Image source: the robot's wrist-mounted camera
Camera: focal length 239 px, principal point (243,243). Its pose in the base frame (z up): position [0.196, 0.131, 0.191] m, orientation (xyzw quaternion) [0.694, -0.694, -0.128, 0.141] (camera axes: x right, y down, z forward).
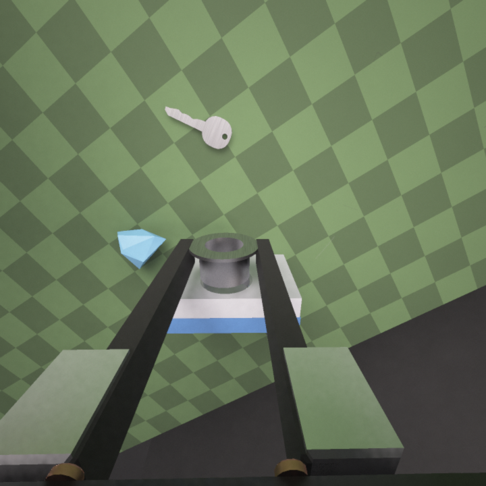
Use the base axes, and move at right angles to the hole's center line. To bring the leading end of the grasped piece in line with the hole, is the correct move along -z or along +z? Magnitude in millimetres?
9.8 mm -z

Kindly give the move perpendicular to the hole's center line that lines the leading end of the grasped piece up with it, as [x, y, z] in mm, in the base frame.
[0.0, -0.4, -9.8]

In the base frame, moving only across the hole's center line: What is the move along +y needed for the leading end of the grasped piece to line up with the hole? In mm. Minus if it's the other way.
-0.4

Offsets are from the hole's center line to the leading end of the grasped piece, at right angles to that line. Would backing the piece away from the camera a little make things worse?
No

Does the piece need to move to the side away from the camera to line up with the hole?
Yes

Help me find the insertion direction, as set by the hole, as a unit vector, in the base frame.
[-1.00, 0.00, 0.00]
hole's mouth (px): (226,279)
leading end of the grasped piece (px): (225,274)
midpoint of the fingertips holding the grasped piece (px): (225,250)
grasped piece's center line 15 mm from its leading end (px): (224,254)
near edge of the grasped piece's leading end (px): (225,287)
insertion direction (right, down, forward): [0.00, 0.93, 0.37]
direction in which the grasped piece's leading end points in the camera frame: [0.00, 0.93, 0.37]
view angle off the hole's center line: 59 degrees
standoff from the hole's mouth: 9.3 mm
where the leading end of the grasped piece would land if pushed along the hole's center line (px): (225,286)
